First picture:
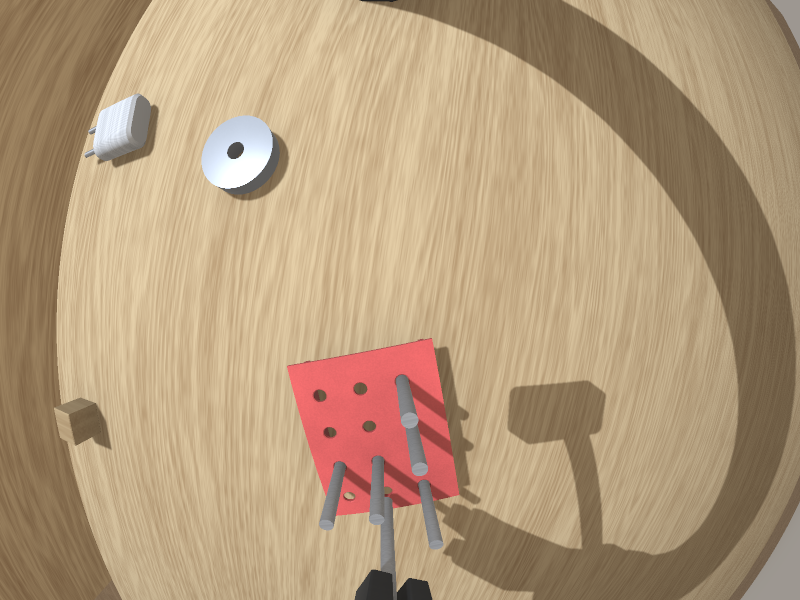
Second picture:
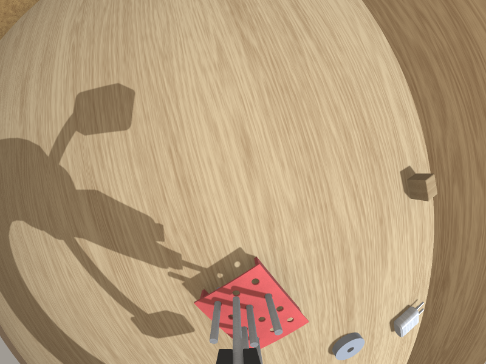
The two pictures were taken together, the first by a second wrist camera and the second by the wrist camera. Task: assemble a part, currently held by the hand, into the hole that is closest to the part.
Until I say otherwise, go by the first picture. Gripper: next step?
It's lined up and straight, so guide it straight in.
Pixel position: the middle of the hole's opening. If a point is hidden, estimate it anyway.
(386, 491)
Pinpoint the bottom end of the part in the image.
(386, 501)
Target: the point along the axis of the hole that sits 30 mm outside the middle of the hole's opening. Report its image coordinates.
(387, 529)
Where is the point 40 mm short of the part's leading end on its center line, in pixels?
(387, 557)
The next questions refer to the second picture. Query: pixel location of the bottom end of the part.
(236, 299)
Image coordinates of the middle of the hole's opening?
(236, 293)
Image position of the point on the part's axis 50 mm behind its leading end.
(237, 343)
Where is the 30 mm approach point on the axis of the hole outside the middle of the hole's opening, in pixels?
(236, 316)
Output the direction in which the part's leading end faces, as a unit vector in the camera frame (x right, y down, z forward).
[-0.03, -0.03, 1.00]
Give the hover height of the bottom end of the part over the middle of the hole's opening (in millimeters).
8.1 mm
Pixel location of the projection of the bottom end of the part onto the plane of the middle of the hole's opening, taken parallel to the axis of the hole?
(236, 293)
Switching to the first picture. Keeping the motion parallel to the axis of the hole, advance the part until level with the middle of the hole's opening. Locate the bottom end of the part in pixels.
(386, 492)
